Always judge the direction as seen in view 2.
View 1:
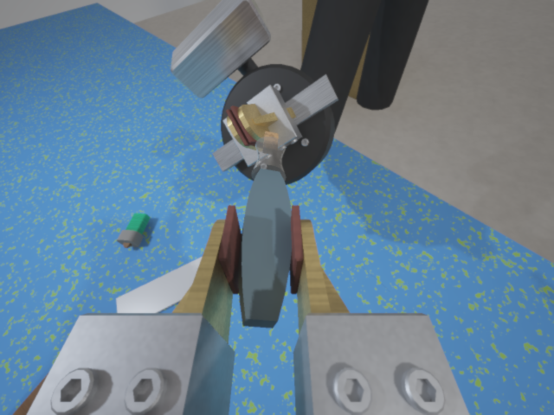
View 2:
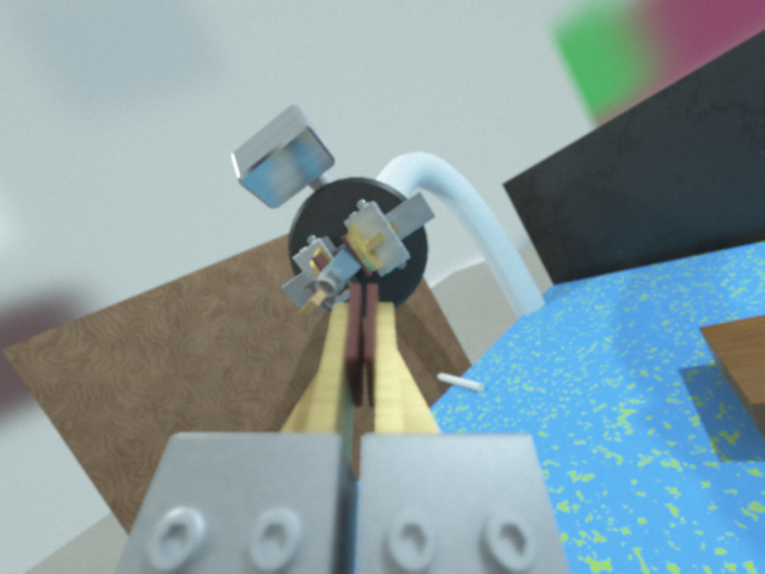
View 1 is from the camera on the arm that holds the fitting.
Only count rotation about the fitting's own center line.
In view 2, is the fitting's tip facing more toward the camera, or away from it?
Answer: toward
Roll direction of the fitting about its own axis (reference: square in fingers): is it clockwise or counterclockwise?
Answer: counterclockwise
